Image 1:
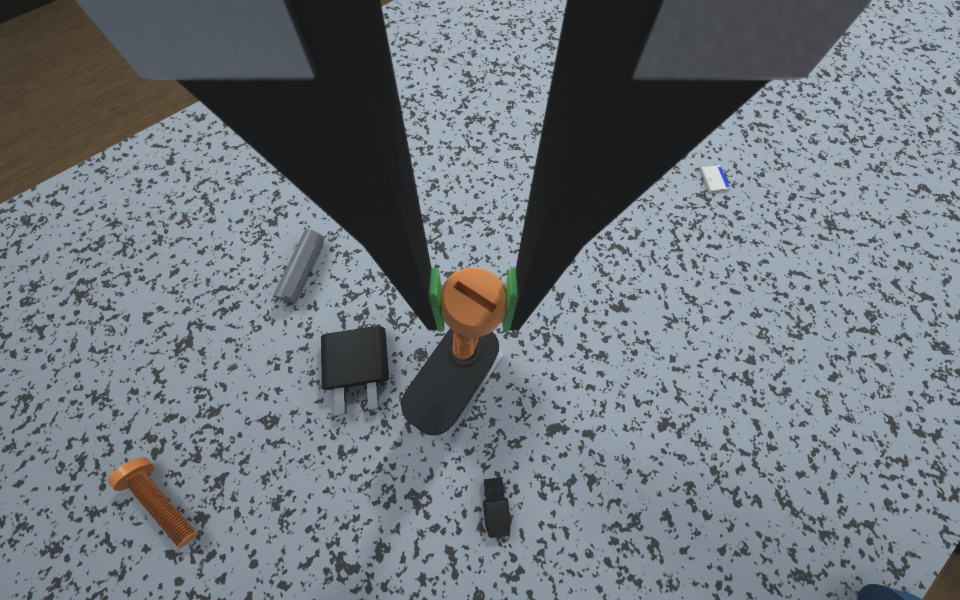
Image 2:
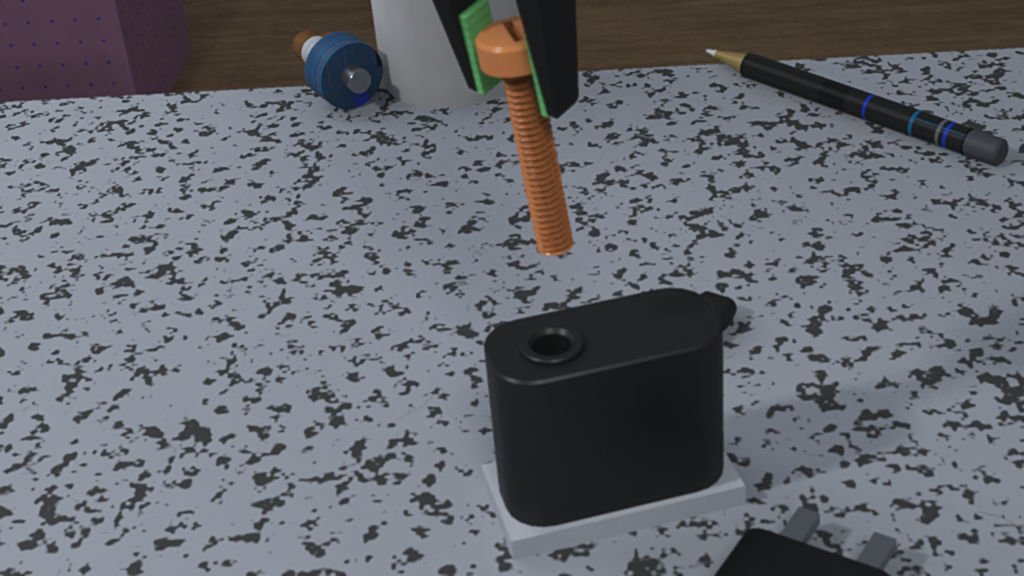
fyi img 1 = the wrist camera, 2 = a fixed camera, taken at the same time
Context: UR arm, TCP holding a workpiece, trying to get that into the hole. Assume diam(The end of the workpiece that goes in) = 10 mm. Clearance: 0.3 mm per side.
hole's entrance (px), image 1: (464, 349)
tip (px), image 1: (463, 349)
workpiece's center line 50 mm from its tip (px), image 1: (471, 311)
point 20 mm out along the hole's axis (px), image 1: (463, 342)
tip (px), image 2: (555, 246)
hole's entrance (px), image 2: (551, 341)
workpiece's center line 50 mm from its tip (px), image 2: (522, 76)
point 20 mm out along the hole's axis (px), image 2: (546, 280)
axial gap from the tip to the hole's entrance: 28.1 mm
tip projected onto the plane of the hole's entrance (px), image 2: (562, 333)
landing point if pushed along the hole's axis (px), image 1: (464, 357)
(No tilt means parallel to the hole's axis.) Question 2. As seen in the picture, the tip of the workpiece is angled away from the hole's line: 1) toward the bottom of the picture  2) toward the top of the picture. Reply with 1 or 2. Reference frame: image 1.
1
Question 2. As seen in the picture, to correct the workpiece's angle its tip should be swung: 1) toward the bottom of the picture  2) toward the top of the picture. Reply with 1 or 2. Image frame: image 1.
2
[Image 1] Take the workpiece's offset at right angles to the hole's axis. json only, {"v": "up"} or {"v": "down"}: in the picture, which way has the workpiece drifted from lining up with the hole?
{"v": "down"}
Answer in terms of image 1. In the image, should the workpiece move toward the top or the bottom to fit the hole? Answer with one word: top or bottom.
top
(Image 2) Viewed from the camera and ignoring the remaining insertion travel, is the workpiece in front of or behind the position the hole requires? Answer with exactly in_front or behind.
behind
